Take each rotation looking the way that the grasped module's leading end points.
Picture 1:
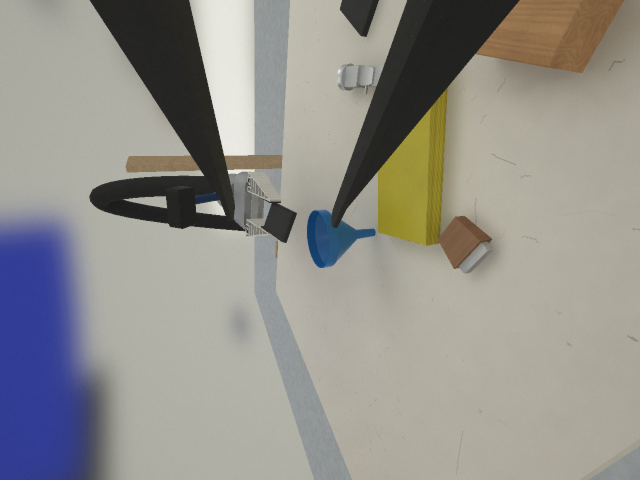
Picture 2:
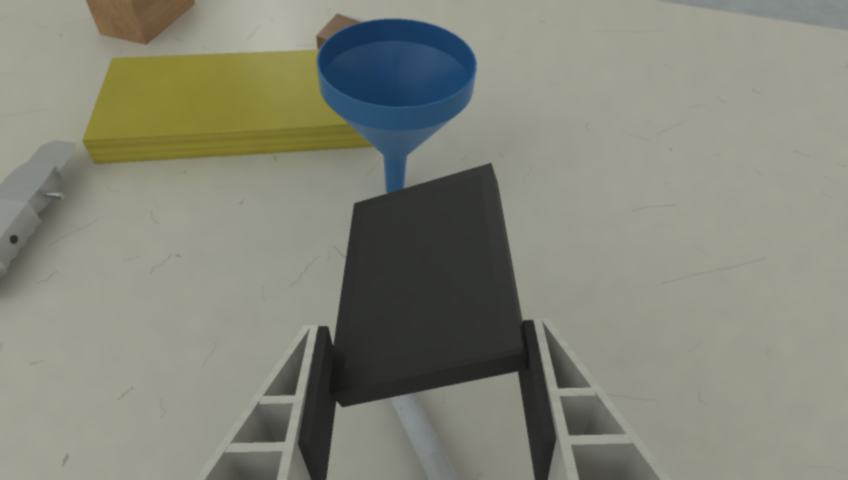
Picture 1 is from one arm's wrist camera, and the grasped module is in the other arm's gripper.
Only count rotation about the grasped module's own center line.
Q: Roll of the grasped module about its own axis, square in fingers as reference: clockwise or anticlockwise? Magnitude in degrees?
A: anticlockwise, 17 deg
